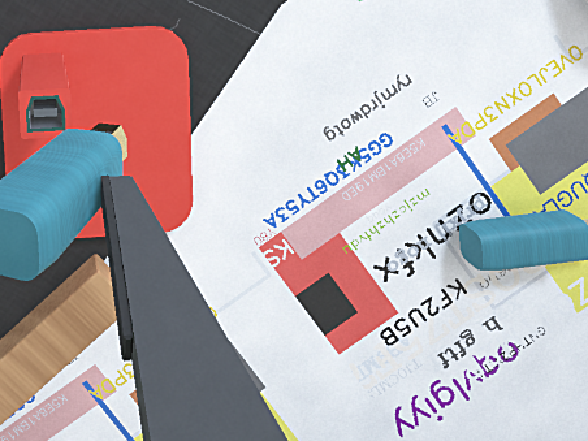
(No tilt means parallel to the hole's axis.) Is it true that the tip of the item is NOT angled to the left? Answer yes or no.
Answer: yes

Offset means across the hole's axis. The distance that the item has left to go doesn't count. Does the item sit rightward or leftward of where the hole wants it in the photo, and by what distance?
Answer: Rightward, 15 mm

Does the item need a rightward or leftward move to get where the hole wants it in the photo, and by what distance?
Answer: Leftward, 15 mm
